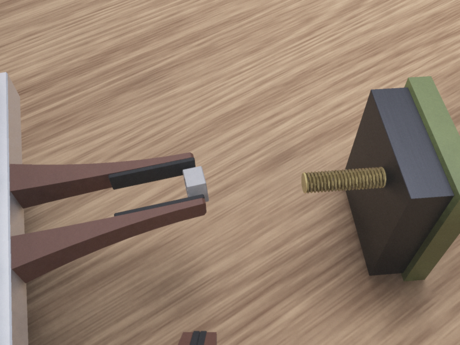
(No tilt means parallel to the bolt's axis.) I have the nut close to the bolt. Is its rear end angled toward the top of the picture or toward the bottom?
Bottom
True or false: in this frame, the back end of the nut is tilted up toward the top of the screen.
False
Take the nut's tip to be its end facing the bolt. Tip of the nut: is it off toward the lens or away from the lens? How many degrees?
Away from the lens, 4°
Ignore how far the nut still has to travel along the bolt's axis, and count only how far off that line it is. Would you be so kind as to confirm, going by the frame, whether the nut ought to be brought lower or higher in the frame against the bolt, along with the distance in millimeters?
Lower, 2.2 mm
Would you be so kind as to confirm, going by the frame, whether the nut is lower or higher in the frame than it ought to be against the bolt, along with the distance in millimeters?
Higher, 2.2 mm
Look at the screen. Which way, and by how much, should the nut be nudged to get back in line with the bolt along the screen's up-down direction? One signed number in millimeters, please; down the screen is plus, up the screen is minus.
+2.2 mm
